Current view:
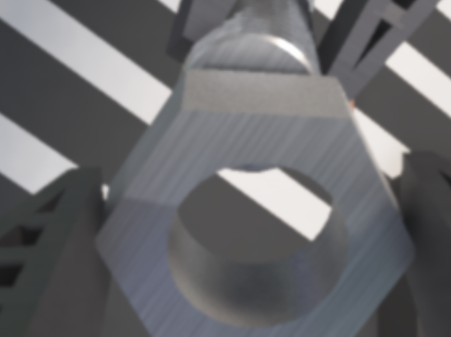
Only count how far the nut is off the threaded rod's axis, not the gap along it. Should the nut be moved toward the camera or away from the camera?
toward the camera

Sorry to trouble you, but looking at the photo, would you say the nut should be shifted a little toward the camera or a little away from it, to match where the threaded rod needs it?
toward

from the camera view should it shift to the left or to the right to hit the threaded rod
to the left

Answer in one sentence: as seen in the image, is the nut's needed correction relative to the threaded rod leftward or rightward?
Its needed correction is leftward.

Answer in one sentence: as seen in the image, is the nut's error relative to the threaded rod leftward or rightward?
Its error is rightward.

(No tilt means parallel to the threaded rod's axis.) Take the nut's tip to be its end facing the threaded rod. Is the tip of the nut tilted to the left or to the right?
The tip is tilted to the left.

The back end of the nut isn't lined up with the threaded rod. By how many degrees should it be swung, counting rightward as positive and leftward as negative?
-3°

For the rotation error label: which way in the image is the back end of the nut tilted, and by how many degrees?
Right, 3°
